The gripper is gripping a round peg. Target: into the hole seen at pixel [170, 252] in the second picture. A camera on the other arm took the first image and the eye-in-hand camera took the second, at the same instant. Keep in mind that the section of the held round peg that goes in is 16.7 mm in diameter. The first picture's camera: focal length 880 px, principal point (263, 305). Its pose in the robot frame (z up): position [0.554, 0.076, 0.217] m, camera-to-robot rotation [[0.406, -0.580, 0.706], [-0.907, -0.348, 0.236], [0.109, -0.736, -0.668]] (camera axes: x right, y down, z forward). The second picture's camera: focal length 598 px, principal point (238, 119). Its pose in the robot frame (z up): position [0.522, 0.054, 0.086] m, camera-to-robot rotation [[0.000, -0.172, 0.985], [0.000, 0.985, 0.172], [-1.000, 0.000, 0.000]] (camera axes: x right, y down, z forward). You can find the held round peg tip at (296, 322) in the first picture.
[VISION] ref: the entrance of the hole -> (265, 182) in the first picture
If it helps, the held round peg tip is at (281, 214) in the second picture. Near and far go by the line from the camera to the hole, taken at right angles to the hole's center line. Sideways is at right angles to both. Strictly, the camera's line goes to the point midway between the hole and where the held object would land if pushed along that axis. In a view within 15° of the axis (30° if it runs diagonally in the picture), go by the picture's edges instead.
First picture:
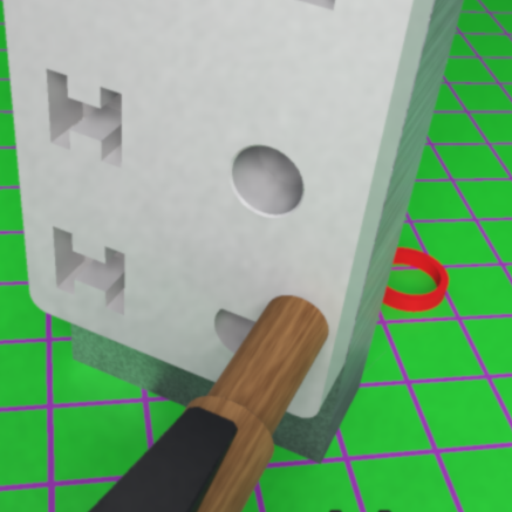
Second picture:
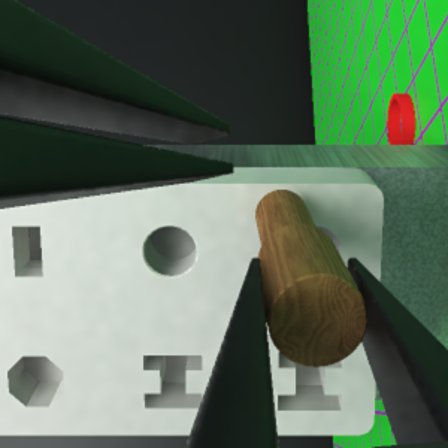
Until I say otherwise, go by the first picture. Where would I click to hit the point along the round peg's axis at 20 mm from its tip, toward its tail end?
(263, 377)
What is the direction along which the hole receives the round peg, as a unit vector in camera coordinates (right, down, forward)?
[0.41, -0.58, 0.71]
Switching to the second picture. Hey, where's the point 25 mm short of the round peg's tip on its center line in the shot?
(291, 244)
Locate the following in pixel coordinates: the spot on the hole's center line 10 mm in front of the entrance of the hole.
(166, 264)
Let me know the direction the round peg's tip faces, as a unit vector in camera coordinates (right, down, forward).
[-0.04, -0.17, 0.98]
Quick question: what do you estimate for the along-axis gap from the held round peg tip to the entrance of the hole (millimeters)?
0.5
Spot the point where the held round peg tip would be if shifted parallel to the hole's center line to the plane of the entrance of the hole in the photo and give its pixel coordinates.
(281, 214)
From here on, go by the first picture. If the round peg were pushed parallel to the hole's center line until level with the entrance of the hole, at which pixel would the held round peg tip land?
(297, 321)
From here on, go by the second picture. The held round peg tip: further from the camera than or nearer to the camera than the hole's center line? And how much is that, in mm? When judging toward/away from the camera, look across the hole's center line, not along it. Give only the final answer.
15.1 mm nearer
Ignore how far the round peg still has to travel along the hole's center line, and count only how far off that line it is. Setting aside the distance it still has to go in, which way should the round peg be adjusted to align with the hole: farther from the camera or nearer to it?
Farther
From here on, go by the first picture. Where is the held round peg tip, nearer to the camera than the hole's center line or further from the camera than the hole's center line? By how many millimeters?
28.9 mm further
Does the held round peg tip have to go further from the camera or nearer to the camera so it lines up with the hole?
nearer
